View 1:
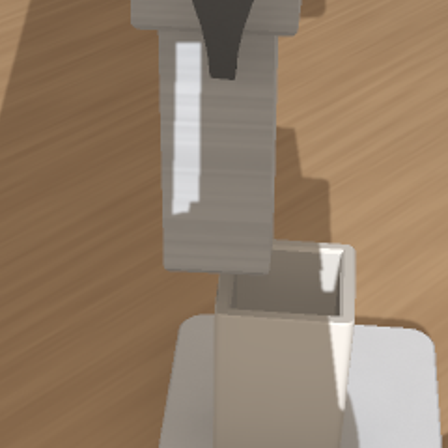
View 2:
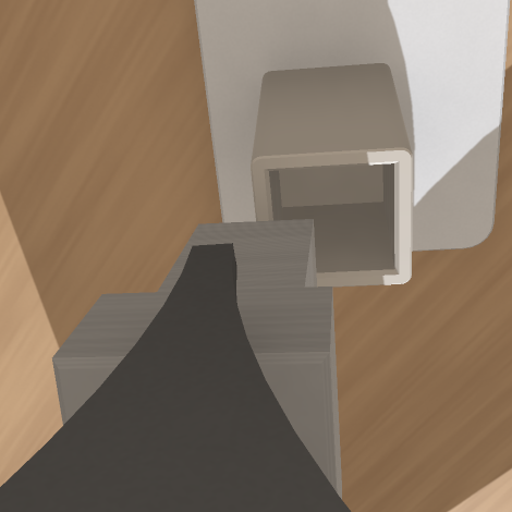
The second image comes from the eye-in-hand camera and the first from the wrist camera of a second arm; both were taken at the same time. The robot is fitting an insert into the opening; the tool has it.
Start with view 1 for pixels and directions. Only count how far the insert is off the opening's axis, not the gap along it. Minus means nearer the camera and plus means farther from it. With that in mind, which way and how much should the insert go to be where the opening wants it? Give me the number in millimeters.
+5.3 mm
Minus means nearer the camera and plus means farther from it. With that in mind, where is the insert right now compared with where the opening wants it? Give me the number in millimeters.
-5.3 mm
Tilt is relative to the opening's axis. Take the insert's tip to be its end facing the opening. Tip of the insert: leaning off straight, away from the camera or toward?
Toward
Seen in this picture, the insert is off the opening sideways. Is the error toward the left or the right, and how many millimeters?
Toward the left, 15.9 mm
